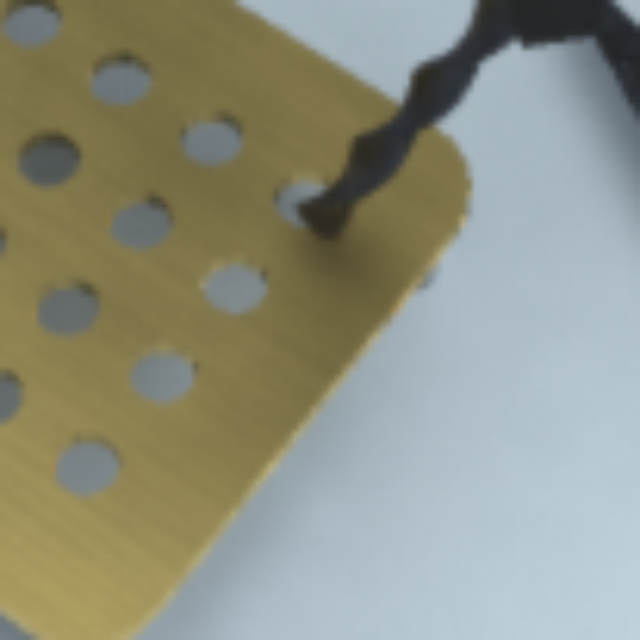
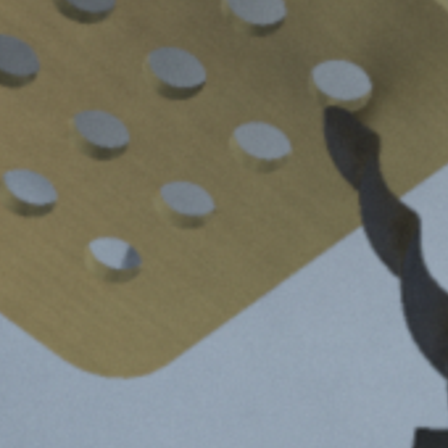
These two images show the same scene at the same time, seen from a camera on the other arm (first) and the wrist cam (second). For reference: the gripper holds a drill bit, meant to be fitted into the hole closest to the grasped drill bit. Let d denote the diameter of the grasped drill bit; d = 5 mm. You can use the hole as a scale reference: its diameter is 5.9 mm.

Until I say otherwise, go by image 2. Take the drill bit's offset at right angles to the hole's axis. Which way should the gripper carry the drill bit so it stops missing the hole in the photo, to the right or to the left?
It should carry it to the left.
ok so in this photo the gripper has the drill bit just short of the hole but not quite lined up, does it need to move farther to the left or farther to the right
farther to the left
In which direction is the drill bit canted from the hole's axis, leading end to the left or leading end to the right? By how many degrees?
Left, 24°
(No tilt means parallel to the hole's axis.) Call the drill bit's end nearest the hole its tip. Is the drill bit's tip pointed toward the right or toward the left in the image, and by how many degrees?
Toward the left, 24°
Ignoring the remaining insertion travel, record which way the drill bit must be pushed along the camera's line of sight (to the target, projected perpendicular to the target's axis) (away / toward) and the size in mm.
Toward, 3 mm
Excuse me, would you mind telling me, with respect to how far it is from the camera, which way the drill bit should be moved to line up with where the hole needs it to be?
Nearer the camera
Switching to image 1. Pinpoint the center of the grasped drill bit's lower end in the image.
(315, 222)
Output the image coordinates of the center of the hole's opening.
(306, 198)
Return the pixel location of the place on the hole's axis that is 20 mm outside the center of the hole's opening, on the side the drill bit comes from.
(307, 92)
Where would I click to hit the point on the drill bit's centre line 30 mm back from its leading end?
(462, 56)
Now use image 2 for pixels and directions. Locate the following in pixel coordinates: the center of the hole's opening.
(339, 86)
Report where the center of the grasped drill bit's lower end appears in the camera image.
(342, 120)
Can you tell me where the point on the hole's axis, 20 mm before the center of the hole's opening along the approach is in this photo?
(300, 218)
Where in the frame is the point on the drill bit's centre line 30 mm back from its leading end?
(440, 326)
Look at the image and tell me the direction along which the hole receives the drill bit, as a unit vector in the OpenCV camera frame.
[0.02, -0.53, 0.85]
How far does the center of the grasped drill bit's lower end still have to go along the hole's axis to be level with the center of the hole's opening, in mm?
1 mm
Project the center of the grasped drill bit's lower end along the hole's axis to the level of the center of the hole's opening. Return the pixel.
(344, 114)
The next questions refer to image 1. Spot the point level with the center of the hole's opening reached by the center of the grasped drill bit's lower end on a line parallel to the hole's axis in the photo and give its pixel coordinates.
(315, 226)
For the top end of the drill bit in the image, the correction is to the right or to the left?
left
